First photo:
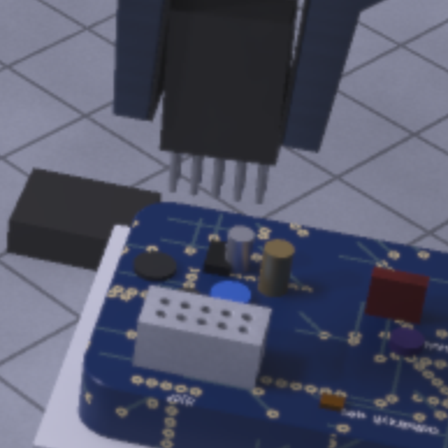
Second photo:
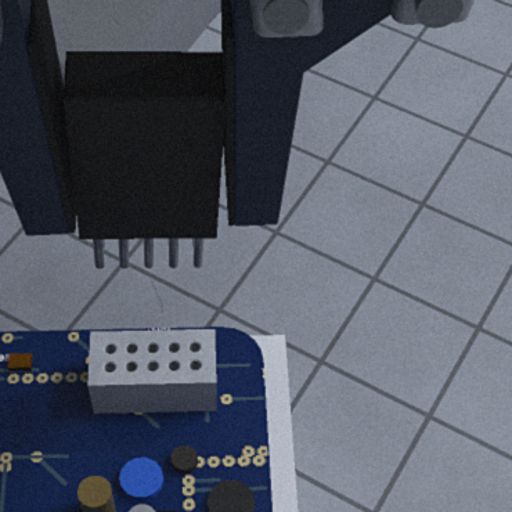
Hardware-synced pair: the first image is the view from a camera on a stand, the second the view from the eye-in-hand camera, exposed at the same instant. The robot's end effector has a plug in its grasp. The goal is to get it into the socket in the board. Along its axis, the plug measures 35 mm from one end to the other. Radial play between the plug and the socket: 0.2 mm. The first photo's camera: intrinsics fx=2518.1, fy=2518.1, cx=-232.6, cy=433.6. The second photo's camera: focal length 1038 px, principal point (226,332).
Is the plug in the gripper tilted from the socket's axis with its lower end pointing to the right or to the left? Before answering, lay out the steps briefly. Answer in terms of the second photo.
Lower end at (148,254)
30 mm back along its center line: (145,104)
If it were straight, that would be at (135,104)
The difference has a component of 10.1 px to the right
At about 8.37 px/mm, that's 10.1 / 8.37 = 1.2 mm
Its back end leans asin(1.2 / 30) = 2° that way, so its lower end points to the left
So: left

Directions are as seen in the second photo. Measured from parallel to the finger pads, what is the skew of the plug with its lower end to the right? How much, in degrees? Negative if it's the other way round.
-4

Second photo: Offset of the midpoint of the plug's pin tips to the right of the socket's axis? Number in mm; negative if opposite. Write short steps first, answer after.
Lower end at (148,254), socket at (152,356)
Gap along the axis ≈ 26.5 mm
Pushed straight in, it lands at (157,351)
Its miss has a component of 5.5 px to the right
Scale that way ≈ 6.07 px/mm
Offset = 5.5 / 6.07 = 0.9 mm
So: 0.9

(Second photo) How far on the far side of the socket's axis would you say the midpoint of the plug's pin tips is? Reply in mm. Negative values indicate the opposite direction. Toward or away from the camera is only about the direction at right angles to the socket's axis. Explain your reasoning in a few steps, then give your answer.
The second photo: lower end at (148,254), socket at (152,356)
The first photo: lower end at (217,190), socket at (205,315)
Let g be the gap along the axis, d the offset away from the second photo's camera, and s the offset to the right in the second photo
s ≈ 0.9 mm
In the second photo it looks 14.7 mm out along the axis: 0.52 g + 0.85 d = 14.7
In the first photo it looks 20.3 mm out along the axis: 0.79 g - 0.62 d + 0.01 s = 20.3
Solving: g = 26.5 mm, d = 1.1 mm
So: 1.1
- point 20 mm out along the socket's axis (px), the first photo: (218,219)
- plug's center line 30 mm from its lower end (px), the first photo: (231,30)
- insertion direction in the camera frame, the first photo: [0.00, 0.75, 0.66]
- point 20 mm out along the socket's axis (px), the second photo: (145,287)
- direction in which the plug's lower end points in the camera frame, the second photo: [-0.05, 0.54, 0.84]
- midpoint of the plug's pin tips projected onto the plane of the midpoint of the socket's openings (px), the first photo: (199,317)

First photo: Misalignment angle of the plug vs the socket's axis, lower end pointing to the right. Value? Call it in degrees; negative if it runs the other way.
2

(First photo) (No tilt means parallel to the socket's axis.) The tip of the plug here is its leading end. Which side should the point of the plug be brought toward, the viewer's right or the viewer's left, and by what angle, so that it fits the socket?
The viewer's left, 2°
